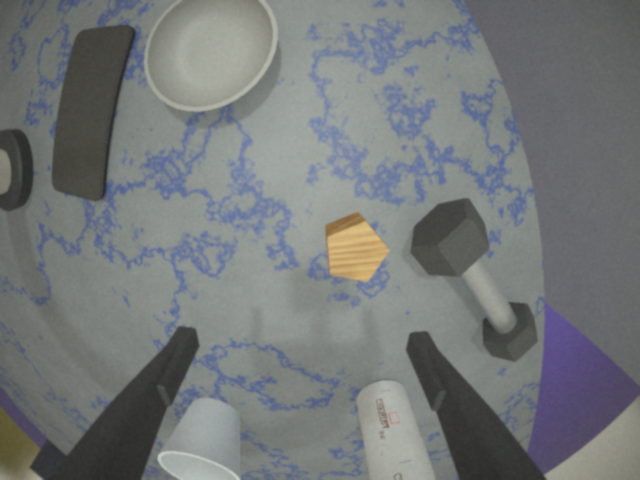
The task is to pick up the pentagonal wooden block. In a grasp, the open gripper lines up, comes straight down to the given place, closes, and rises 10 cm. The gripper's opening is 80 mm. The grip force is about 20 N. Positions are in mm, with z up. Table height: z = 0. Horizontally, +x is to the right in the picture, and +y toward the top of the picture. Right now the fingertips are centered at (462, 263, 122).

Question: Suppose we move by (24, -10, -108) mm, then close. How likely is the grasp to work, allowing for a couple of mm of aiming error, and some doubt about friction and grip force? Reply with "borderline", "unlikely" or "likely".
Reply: likely

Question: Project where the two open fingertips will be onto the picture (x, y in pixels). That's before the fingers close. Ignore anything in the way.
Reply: (284, 256) and (392, 258)

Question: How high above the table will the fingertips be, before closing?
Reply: 13 mm
